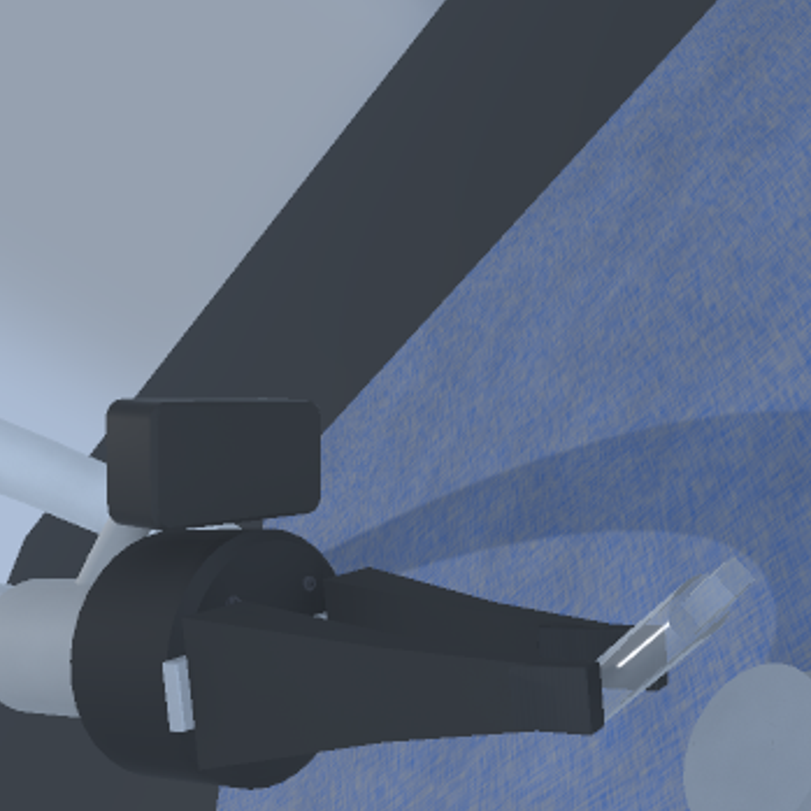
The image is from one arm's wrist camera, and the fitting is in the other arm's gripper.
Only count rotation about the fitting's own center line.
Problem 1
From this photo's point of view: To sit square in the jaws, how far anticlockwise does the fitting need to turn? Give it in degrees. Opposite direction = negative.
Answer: -8
